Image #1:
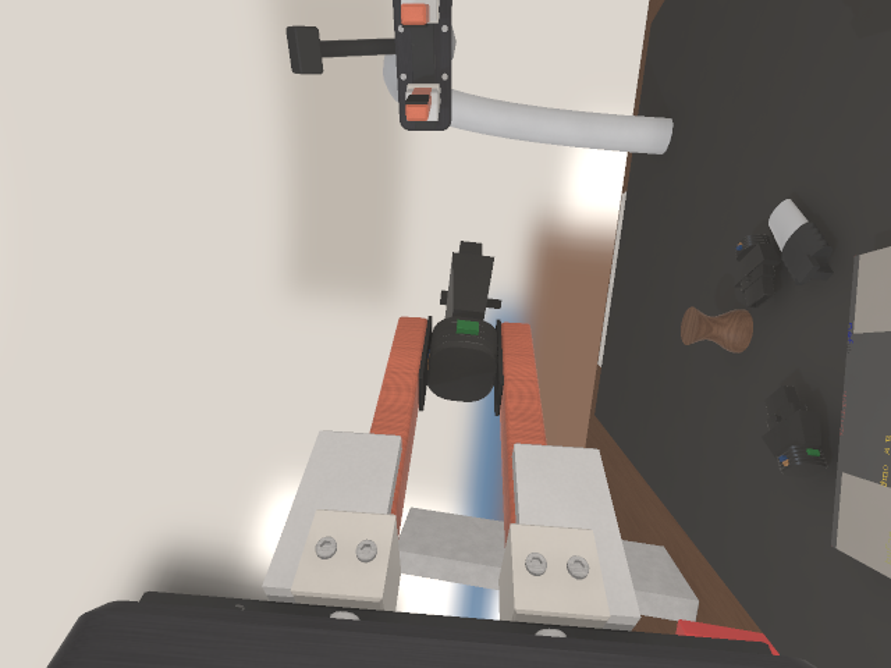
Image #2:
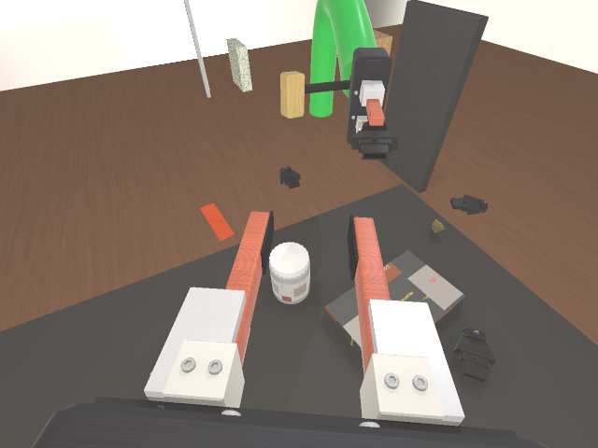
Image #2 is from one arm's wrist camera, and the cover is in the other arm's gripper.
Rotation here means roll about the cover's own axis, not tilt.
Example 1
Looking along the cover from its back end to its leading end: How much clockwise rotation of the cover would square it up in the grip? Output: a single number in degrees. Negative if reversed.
-4.3

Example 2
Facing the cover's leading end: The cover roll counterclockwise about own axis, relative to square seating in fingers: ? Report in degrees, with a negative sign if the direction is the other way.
4.3
